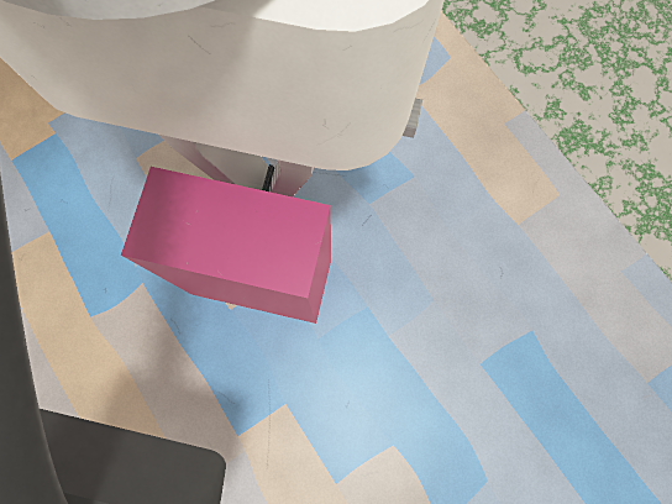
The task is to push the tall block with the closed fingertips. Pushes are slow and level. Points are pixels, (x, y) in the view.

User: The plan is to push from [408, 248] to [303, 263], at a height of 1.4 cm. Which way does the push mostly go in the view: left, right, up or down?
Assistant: left

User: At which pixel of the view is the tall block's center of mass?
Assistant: [247, 258]

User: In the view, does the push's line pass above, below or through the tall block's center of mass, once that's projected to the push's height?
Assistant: Through it

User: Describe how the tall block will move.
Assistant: It slides along with almost no turn.
